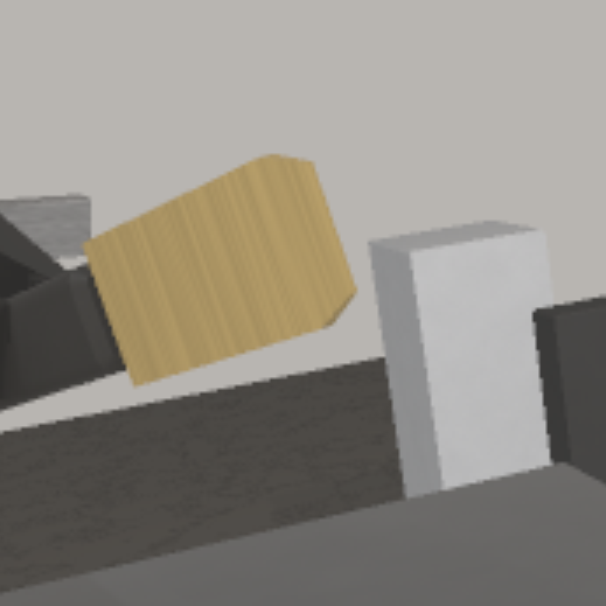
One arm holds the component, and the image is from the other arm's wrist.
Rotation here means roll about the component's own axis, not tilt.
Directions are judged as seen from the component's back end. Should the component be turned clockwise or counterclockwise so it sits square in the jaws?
counterclockwise

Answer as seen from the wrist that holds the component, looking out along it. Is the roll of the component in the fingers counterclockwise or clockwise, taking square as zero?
clockwise

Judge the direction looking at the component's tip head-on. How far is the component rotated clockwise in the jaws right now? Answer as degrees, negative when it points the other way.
-8

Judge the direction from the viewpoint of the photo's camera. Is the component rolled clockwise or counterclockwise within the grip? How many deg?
counterclockwise, 8°
